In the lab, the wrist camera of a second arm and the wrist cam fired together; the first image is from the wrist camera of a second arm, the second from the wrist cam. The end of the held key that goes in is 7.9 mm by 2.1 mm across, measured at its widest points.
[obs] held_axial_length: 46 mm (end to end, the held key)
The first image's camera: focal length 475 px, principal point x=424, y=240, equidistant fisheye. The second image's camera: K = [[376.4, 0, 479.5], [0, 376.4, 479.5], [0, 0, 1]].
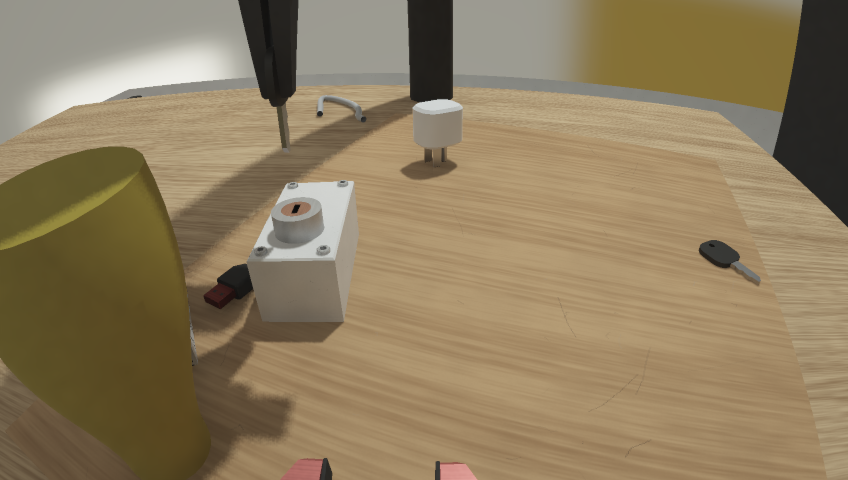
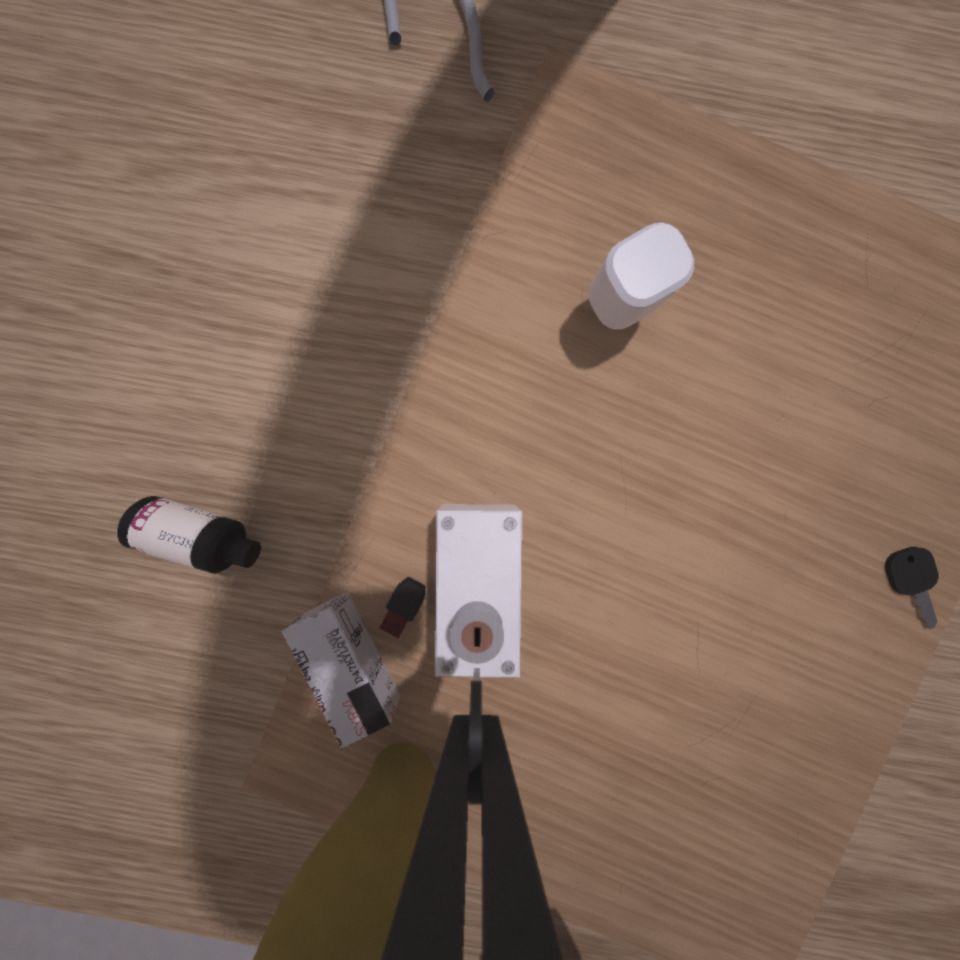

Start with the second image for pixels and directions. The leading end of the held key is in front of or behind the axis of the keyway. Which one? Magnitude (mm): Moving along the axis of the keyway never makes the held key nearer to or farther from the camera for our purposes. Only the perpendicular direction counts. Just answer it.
Behind, 0.1 mm
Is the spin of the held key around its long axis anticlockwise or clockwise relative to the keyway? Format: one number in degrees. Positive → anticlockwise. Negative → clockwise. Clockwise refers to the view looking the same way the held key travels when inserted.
0
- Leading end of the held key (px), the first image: x=287, y=151
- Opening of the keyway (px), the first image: x=296, y=208
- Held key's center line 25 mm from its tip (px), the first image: x=280, y=94
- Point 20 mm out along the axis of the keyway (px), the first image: x=289, y=168
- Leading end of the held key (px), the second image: x=476, y=671
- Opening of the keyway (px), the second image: x=477, y=637
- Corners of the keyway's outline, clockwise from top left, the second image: x=473, y=627, x=480, y=627, x=480, y=646, x=473, y=646
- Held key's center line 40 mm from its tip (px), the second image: x=475, y=755
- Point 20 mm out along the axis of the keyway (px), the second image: x=476, y=660
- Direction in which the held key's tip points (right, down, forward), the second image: [0.00, -0.02, 1.00]
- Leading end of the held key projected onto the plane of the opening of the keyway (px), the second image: x=477, y=637
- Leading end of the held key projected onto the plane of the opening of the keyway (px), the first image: x=296, y=208
